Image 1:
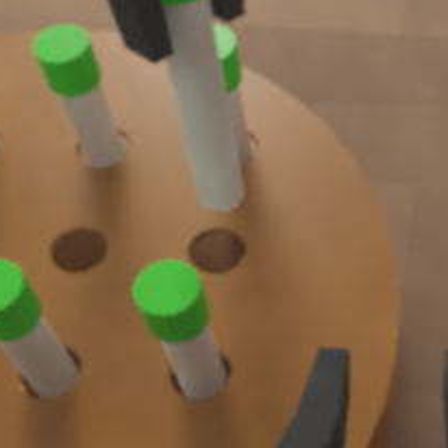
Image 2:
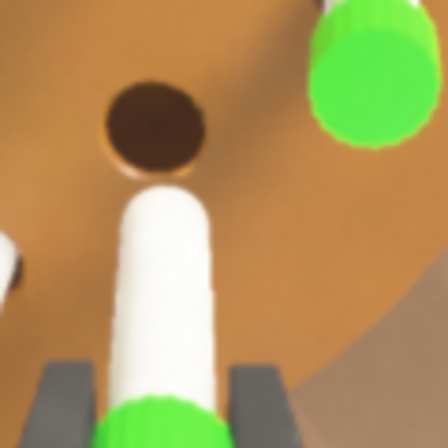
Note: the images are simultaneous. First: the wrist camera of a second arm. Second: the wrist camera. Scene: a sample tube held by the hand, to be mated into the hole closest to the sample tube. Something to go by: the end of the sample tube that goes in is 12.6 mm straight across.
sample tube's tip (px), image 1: (221, 197)
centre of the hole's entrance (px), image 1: (217, 250)
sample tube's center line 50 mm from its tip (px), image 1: (186, 27)
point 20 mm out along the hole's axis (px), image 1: (204, 205)
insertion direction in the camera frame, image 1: [0.02, 0.49, 0.87]
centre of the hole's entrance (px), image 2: (154, 132)
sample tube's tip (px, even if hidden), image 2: (164, 224)
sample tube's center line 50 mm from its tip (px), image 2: (161, 405)
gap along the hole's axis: 22.7 mm
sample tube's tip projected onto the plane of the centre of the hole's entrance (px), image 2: (179, 153)
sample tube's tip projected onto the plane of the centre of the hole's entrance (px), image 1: (235, 248)

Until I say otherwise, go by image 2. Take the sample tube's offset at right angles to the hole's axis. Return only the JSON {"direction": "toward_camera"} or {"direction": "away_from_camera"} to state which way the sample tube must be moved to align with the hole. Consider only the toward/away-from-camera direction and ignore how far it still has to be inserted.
{"direction": "toward_camera"}

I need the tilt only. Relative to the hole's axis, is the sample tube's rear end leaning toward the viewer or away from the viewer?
toward

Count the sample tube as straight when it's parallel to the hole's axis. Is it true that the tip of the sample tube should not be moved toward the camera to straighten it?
No

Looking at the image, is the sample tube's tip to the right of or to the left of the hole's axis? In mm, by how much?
right, 4.7 mm

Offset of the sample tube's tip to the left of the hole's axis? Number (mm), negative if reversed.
-4.7

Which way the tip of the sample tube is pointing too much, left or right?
It points too much to the left.

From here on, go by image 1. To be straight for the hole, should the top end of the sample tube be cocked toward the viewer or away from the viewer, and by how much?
Toward the viewer, 7°
